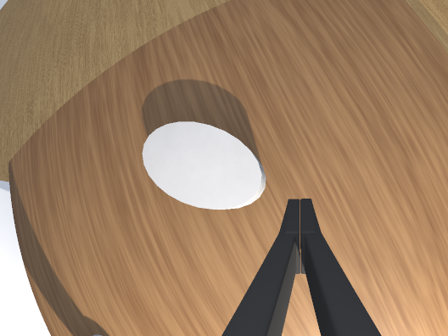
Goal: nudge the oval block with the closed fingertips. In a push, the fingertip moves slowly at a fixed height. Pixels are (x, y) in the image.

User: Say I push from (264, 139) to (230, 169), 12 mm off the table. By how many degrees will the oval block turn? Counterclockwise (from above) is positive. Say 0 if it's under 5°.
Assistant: -22
